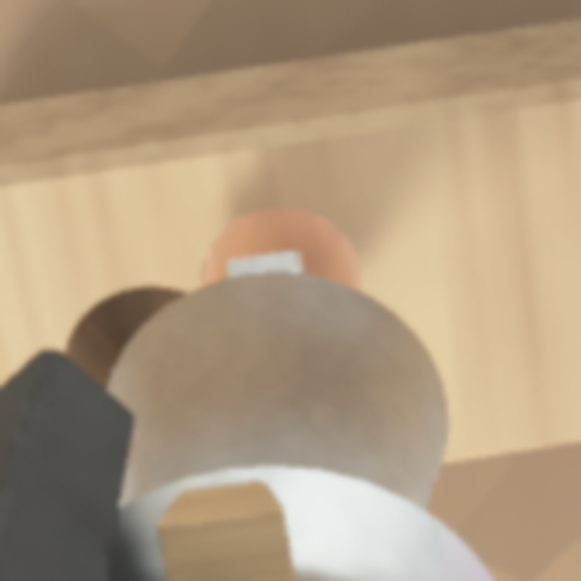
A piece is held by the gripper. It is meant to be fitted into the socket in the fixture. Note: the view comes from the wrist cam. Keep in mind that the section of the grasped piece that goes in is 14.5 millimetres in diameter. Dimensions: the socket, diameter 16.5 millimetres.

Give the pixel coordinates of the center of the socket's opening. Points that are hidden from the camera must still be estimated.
(151, 364)
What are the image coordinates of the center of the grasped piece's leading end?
(281, 263)
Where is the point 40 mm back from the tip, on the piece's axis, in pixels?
(273, 528)
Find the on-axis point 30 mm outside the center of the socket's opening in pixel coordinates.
(134, 562)
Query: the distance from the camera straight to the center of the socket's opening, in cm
15.8 cm
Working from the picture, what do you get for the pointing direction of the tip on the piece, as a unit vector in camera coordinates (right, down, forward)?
[-0.03, -0.31, 0.95]
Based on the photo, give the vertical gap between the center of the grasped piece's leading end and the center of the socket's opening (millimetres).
1.1 mm
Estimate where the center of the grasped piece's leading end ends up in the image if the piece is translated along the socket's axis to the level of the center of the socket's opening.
(281, 257)
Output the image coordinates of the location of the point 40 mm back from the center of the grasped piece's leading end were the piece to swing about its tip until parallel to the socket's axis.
(301, 523)
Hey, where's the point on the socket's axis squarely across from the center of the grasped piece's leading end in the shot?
(150, 370)
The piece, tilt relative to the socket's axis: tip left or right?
right
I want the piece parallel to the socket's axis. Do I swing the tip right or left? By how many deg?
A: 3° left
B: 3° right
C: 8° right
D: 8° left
A
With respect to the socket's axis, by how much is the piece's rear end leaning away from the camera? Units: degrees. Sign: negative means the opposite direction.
+1
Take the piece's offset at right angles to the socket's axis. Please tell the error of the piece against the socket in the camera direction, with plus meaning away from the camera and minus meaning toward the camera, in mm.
-11.1 mm
